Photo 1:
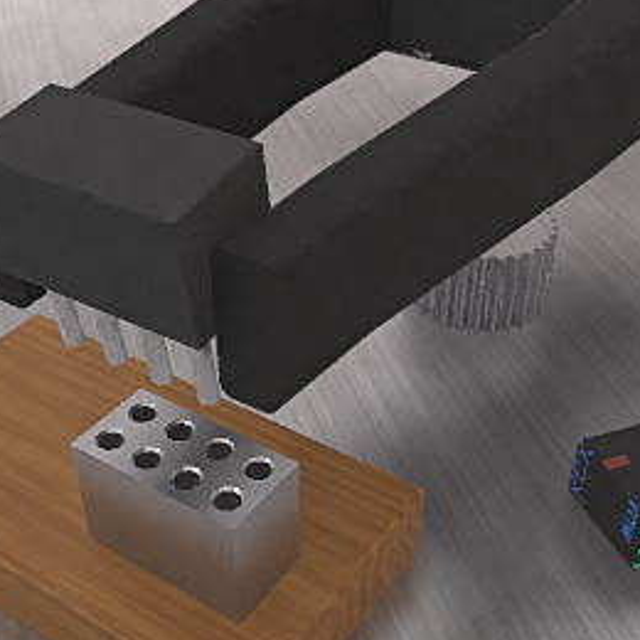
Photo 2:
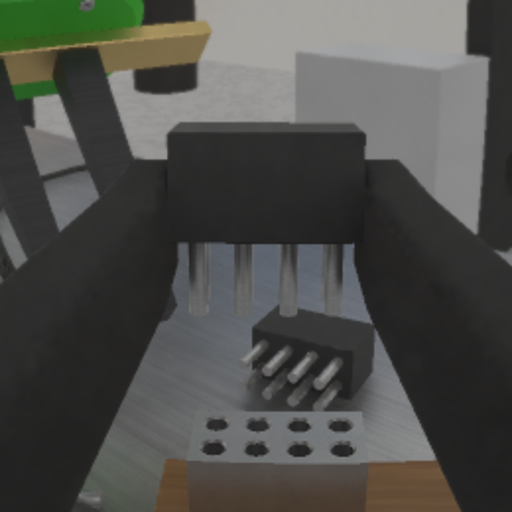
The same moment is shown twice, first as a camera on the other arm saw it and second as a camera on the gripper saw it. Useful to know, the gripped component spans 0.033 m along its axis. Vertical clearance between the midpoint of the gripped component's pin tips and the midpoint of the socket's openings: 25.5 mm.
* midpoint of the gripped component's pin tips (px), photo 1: (157, 349)
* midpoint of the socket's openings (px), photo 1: (183, 453)
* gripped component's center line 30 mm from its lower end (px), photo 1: (110, 166)
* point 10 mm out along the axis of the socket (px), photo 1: (177, 406)
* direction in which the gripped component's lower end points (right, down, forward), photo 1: [0.09, 0.69, 0.72]
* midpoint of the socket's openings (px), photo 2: (278, 436)
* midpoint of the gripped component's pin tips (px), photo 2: (265, 306)
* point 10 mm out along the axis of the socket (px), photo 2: (278, 393)
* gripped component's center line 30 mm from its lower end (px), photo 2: (266, 143)
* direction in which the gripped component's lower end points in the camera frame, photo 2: [0.00, 1.00, 0.10]
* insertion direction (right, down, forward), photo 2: [0.00, 0.97, 0.23]
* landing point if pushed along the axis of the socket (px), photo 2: (265, 420)
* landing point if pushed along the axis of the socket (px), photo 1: (173, 479)

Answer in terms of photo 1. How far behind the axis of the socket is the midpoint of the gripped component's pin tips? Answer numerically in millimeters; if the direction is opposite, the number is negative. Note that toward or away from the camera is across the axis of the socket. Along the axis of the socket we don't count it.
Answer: -5.6

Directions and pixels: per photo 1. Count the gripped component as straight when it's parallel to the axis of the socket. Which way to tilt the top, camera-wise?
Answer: Away from the camera.

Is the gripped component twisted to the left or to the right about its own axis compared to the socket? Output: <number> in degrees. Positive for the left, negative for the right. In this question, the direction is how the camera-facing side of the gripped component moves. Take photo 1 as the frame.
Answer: -2

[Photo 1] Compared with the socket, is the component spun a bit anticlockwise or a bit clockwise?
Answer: anticlockwise

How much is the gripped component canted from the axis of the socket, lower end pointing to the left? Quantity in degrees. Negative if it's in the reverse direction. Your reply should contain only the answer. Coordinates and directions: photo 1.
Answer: -5

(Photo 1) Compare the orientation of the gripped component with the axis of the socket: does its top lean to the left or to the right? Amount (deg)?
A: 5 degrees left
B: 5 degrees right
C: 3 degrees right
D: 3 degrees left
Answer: A
